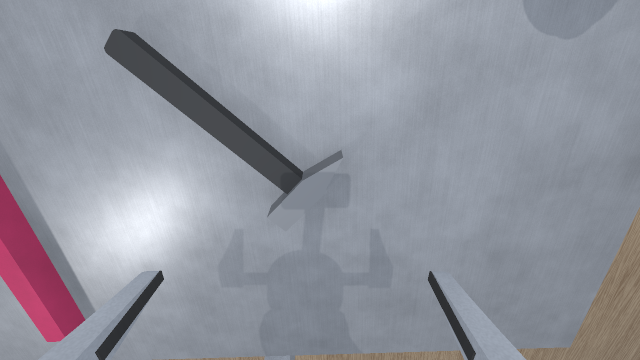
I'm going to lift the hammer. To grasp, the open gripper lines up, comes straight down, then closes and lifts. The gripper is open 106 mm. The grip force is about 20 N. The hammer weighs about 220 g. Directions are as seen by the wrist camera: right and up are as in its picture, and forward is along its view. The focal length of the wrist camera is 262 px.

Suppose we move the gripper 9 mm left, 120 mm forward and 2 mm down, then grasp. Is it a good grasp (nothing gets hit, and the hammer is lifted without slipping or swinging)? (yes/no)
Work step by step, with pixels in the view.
Open fingertips: (236, 225) and (360, 225)
Their height above the table: 11 mm
Way in: clear.
The fingers overlap it by 9 mm from their tips.
They only catch its edge, so the first finger pushes it aside.
Answer: no

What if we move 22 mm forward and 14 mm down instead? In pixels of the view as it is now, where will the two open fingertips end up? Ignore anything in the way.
(190, 286) and (409, 286)
